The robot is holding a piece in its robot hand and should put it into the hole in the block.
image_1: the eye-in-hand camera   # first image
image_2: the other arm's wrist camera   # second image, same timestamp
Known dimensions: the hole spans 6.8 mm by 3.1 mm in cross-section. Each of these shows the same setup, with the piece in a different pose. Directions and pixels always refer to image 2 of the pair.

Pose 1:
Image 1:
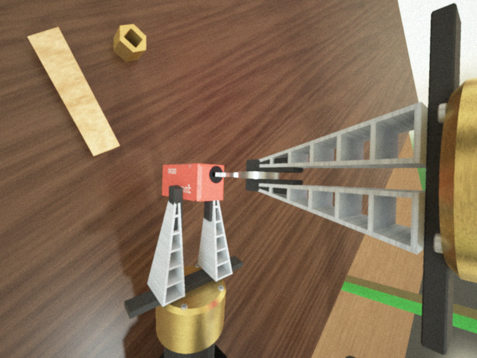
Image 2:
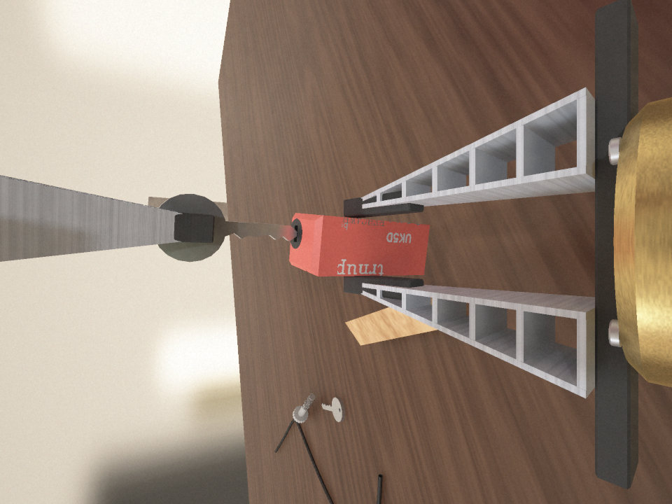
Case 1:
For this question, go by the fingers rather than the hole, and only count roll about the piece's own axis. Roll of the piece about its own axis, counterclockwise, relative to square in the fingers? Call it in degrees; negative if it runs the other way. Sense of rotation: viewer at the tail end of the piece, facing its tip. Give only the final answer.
0
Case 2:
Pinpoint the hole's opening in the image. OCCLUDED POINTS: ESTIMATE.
(295, 233)
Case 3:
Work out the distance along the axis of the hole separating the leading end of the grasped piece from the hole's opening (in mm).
0 mm

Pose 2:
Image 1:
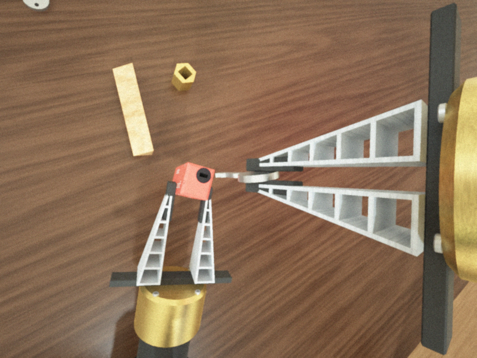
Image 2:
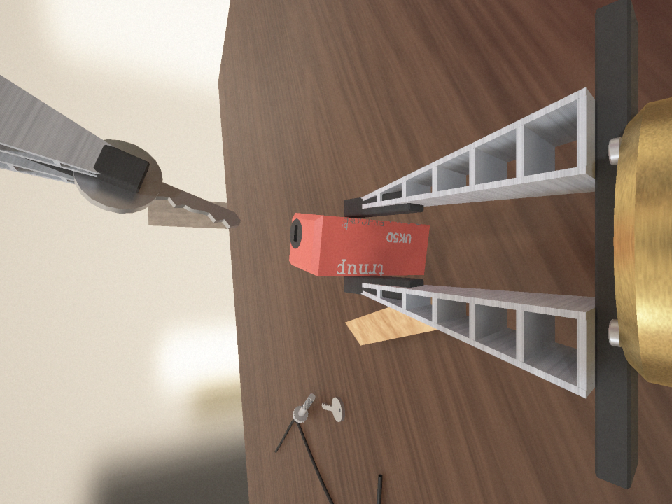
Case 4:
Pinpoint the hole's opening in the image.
(295, 233)
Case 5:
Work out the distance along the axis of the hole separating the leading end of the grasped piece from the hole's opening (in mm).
23 mm

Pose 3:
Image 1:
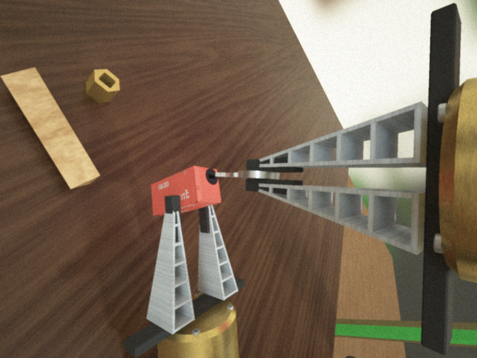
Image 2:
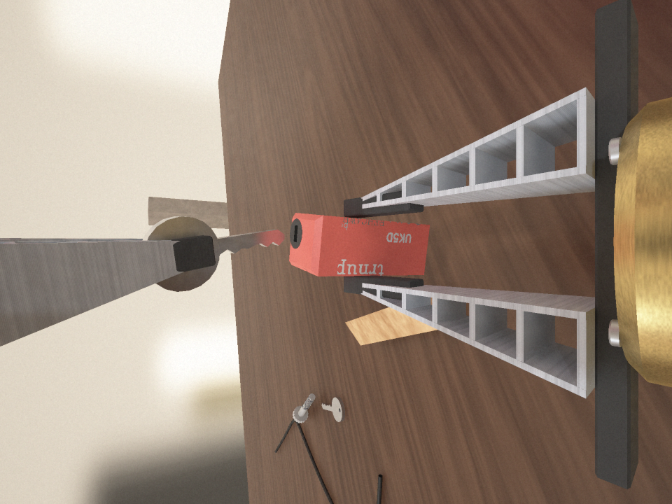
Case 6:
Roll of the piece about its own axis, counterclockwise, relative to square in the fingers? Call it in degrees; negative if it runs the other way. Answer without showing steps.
-3
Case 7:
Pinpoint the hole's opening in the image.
(295, 233)
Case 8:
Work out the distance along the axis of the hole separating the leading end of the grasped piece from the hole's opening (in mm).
6 mm
